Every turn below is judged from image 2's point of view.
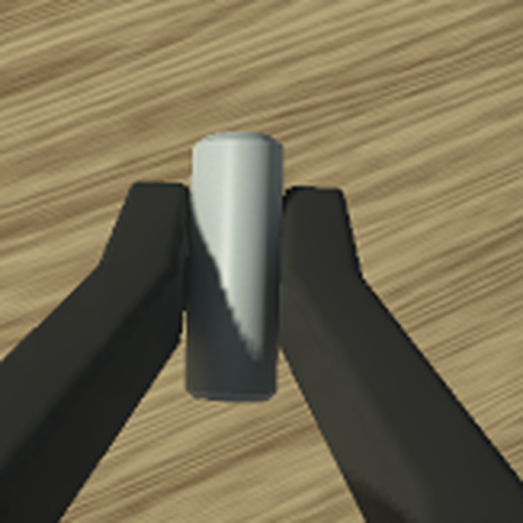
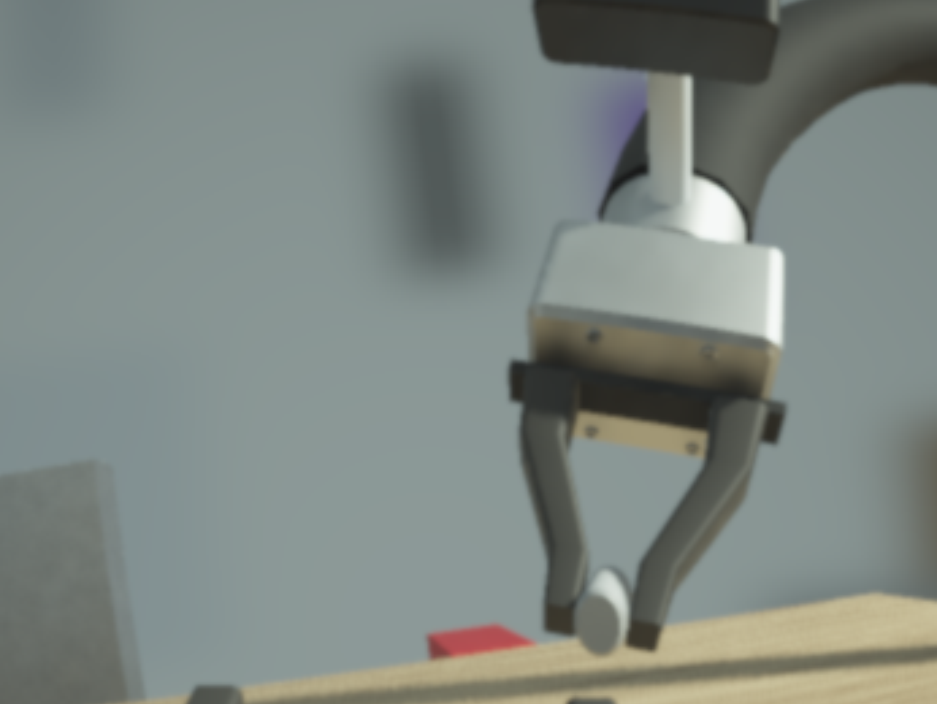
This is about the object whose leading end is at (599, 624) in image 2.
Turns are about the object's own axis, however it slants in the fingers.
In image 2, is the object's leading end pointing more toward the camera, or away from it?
Toward

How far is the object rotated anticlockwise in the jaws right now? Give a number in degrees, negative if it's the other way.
16

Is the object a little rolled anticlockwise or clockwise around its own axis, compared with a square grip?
Anticlockwise
